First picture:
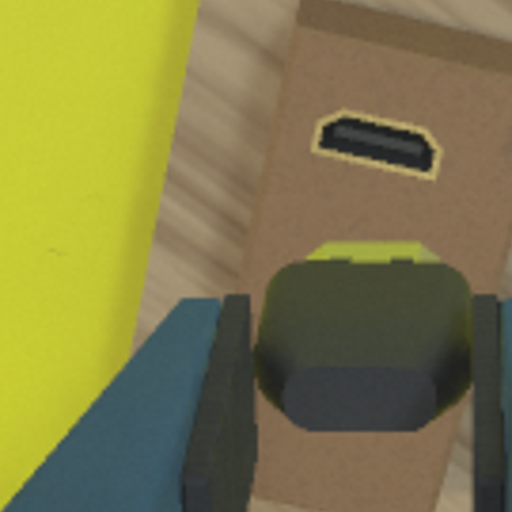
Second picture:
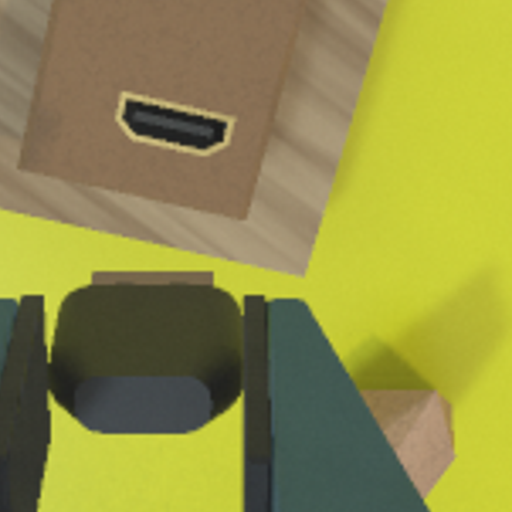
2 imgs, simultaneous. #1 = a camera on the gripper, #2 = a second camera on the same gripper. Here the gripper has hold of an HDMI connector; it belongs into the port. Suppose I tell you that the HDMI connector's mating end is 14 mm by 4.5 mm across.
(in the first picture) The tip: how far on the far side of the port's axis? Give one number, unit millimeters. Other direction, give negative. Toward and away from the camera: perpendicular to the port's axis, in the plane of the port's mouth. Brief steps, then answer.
The first picture: tip at (373, 261), port at (378, 142)
The second picture: tip at (153, 287), port at (173, 126)
Let g be the gap along the axis, d the offset away from the first picture's camera, and s the offset to the right in the first picture
s ≈ 0.7 mm
In the first picture it looks 12.2 mm out along the axis: 0.39 g + 0.92 d = 12.2
In the second picture it looks 18.9 mm out along the axis: 0.36 g - 0.93 d - 0.02 s = 18.9
Solving: g = 41.4 mm, d = -4.3 mm
Answer: -4.3
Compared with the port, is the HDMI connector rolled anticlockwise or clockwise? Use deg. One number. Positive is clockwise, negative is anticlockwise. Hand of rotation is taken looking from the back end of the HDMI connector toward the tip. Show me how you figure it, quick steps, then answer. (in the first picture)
Across its tip, its midline runs from (305, 261) to (440, 261)
Matched to the port, that would run from (307, 246) to (438, 276)
So it's rolled about 14° anticlockwise
Answer: -14
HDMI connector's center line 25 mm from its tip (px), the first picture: (361, 386)
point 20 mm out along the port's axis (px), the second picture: (168, 182)
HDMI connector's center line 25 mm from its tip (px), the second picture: (143, 393)
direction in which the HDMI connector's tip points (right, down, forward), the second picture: [0.01, -0.40, 0.92]
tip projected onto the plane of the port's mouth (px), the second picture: (165, 153)
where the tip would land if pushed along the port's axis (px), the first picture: (387, 111)
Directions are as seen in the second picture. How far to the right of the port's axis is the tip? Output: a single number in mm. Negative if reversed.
-0.8
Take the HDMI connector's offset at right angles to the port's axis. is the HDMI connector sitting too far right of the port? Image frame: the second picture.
no
